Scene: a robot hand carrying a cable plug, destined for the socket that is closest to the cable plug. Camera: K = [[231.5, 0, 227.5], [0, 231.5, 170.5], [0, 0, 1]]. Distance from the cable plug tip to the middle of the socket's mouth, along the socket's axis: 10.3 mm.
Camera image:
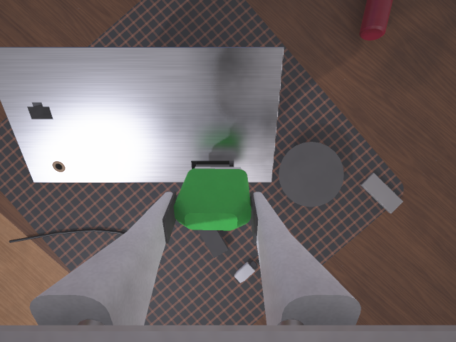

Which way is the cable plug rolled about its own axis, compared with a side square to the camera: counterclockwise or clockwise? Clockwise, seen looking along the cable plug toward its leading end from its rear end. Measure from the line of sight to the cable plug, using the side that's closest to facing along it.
counterclockwise
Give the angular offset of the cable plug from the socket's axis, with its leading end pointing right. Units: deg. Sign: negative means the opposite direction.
+1.5
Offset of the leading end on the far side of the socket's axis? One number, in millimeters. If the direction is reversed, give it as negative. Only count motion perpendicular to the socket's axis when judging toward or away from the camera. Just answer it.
-1
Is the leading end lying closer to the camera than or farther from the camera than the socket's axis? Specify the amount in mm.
closer, 1 mm
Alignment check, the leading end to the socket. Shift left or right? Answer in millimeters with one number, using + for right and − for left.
-4
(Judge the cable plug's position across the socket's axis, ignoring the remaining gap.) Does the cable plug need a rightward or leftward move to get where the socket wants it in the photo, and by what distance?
Leftward, 4 mm
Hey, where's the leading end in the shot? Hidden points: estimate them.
(218, 172)
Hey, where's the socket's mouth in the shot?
(212, 166)
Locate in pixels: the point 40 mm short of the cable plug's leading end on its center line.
(211, 215)
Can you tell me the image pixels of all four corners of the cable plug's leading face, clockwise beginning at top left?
(195, 166), (240, 167), (240, 178), (196, 178)
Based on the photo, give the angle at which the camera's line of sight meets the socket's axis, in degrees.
24.7°
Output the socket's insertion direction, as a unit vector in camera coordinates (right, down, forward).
[0.00, -0.43, 0.90]
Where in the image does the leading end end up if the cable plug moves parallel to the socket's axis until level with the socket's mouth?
(218, 165)
